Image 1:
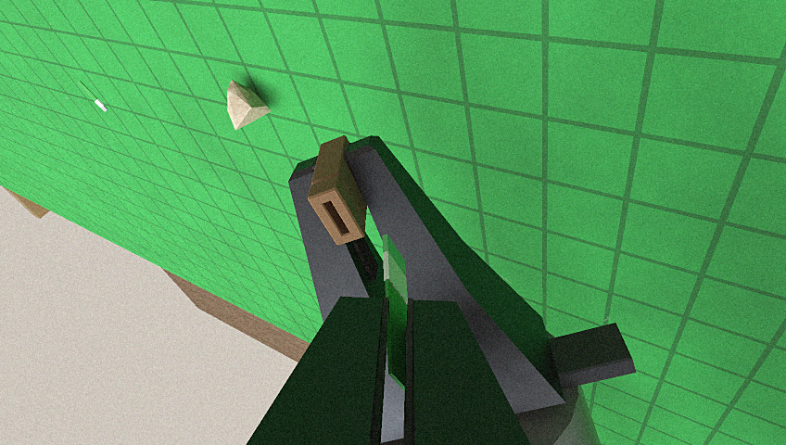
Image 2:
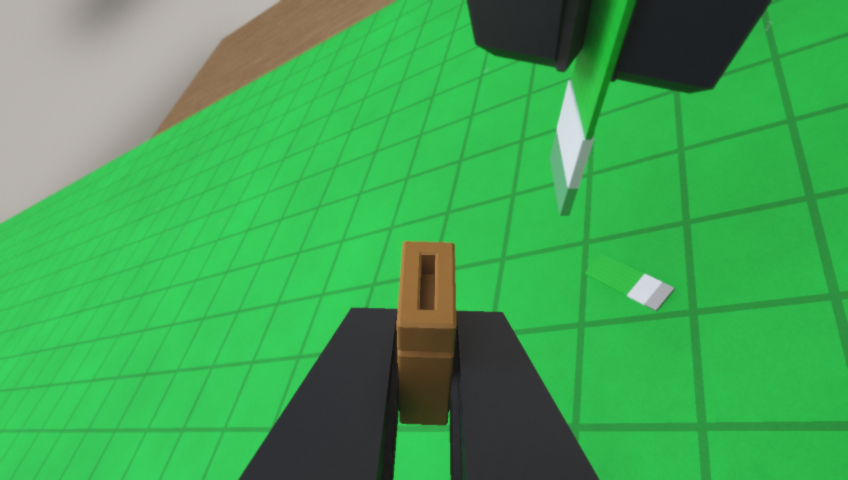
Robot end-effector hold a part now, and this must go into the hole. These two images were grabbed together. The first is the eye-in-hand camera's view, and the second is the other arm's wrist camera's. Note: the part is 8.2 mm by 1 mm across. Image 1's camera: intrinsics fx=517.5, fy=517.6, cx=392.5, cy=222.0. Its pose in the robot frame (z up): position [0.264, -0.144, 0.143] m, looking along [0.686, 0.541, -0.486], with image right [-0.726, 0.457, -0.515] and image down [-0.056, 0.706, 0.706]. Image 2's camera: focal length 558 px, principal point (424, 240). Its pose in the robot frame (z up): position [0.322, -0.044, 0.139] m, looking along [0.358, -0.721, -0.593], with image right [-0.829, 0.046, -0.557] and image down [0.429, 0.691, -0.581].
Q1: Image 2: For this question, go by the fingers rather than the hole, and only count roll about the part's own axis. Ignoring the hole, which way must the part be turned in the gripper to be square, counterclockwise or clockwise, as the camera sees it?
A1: It must be turned clockwise in the gripper.
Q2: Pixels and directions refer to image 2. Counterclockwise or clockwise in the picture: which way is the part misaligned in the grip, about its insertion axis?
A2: counterclockwise
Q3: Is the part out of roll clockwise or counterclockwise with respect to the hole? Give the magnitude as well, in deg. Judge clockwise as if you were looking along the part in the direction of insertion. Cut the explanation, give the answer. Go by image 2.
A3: counterclockwise, 1°
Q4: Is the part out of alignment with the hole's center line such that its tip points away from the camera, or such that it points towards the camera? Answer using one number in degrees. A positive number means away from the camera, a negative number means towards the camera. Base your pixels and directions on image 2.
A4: 9
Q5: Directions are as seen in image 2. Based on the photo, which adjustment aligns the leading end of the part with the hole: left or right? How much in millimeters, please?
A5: left, 13.2 mm
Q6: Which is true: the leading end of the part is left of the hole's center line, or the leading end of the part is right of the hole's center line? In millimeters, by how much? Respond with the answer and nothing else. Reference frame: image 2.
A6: right, 13.2 mm
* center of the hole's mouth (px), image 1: (336, 218)
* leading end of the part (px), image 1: (393, 248)
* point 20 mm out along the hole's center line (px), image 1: (326, 285)
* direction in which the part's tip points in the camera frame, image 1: [-0.04, -0.72, 0.70]
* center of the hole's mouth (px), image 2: (427, 279)
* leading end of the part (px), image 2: (559, 185)
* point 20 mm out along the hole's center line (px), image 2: (431, 142)
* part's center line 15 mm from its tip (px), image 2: (594, 59)
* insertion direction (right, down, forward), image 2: [-0.01, 0.72, 0.69]
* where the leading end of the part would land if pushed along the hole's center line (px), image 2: (536, 284)
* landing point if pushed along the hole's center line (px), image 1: (394, 200)
